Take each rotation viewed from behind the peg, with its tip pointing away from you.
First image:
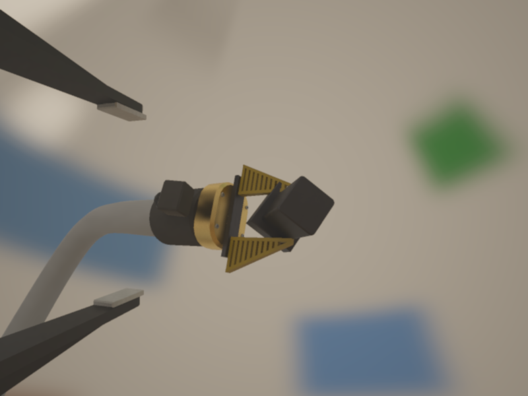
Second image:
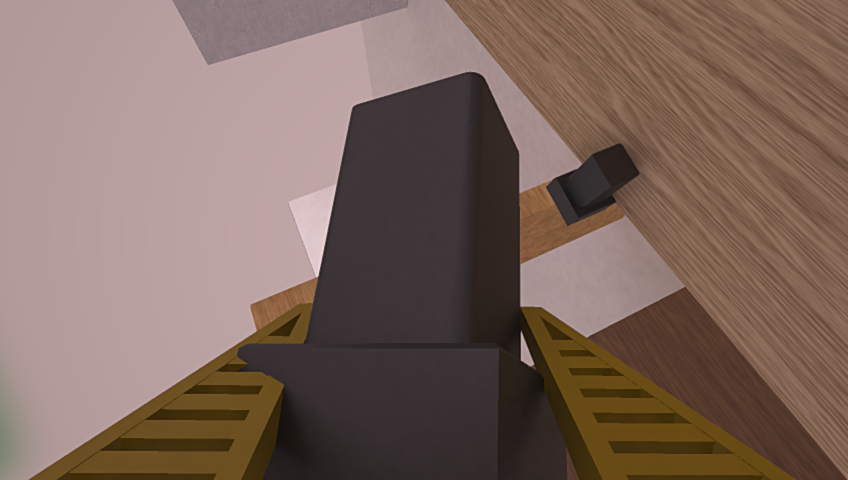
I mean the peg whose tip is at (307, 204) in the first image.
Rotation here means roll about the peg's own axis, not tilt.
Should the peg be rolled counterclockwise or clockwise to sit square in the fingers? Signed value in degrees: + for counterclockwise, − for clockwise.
-28
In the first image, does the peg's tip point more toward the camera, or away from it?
toward
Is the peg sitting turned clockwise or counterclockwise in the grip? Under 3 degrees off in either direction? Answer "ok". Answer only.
counterclockwise
